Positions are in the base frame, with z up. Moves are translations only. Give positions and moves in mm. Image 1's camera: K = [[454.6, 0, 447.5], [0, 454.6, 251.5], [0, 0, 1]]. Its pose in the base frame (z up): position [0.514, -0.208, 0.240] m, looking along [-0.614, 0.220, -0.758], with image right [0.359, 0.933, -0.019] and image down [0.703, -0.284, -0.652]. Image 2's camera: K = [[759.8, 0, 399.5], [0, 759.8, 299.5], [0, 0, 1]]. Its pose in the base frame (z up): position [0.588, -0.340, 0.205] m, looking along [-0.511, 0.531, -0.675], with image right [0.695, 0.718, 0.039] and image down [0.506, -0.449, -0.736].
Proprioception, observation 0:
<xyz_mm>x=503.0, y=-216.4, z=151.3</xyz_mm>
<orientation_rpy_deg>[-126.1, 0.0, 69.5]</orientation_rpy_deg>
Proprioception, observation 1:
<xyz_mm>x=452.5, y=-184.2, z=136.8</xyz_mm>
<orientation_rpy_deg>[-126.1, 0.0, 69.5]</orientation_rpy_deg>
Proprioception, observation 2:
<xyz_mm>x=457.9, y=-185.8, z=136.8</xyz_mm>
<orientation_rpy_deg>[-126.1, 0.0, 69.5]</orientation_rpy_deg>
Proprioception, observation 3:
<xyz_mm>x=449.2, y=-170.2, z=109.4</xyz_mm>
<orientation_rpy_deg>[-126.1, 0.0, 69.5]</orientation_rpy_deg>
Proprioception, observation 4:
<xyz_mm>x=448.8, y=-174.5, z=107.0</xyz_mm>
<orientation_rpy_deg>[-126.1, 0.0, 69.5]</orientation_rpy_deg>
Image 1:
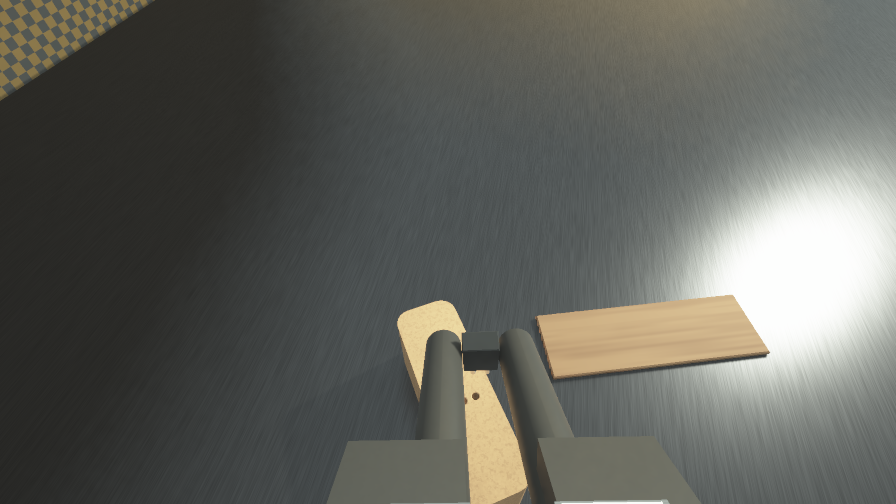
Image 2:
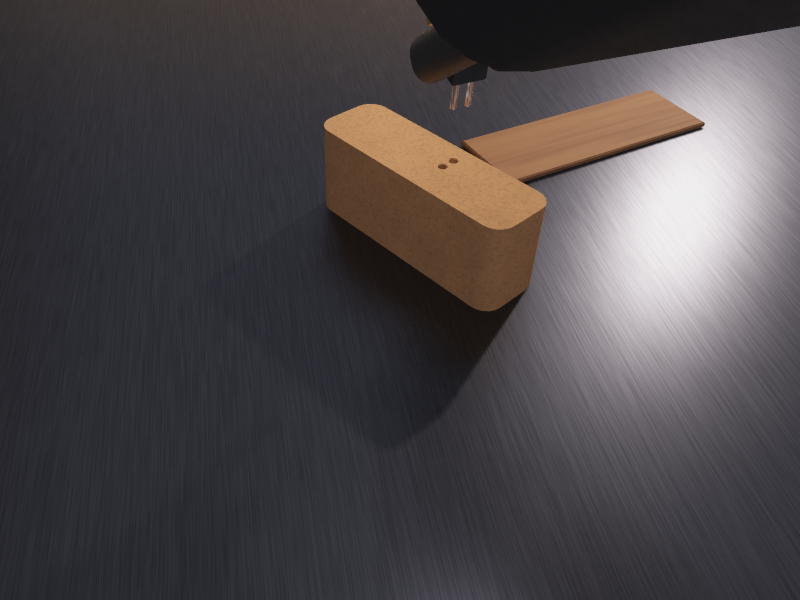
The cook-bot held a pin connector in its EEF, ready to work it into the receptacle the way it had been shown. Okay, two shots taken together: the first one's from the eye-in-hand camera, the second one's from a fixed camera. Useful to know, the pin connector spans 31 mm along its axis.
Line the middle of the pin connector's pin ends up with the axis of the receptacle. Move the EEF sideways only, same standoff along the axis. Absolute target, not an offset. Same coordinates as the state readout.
x=449.4, y=-178.5, z=107.0
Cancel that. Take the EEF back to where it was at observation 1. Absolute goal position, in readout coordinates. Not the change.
x=452.5, y=-184.2, z=136.8
